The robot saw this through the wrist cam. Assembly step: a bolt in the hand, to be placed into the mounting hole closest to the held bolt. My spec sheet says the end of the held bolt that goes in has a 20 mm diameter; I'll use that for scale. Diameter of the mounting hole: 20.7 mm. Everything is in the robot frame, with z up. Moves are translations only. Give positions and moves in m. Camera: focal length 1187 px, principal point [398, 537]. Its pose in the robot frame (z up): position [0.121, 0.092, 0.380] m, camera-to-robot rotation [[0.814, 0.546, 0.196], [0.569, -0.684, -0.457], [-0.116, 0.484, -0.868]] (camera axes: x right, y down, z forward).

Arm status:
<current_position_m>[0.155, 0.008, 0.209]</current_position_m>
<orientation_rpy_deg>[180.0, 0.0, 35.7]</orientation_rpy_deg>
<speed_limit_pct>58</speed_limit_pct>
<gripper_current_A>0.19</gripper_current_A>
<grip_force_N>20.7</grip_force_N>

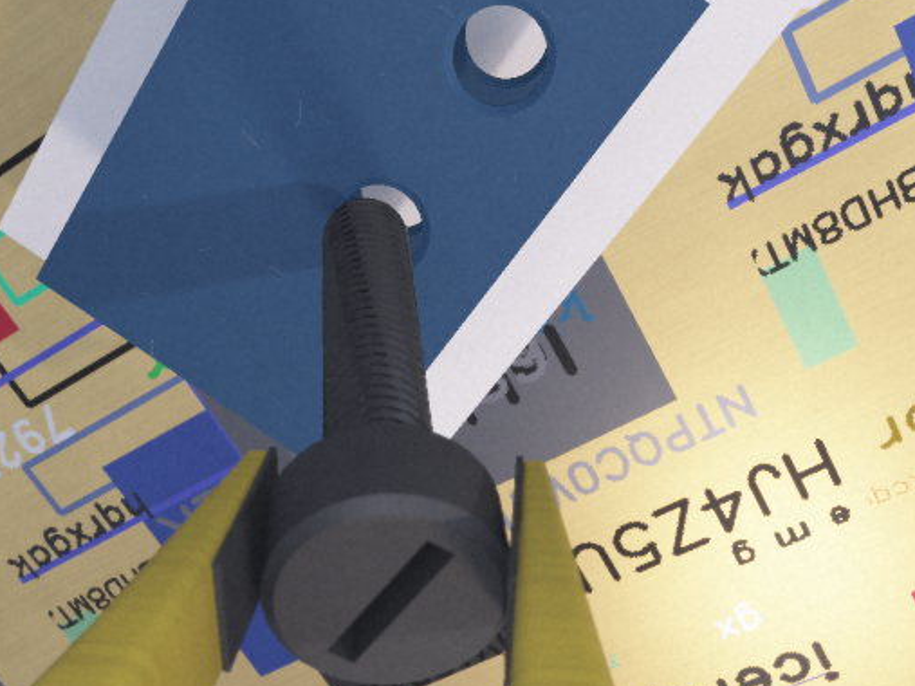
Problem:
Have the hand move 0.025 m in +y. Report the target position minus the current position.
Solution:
[0.000, 0.025, 0.000]

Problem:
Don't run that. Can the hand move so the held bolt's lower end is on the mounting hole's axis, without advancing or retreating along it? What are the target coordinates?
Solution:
[0.157, 0.008, 0.209]
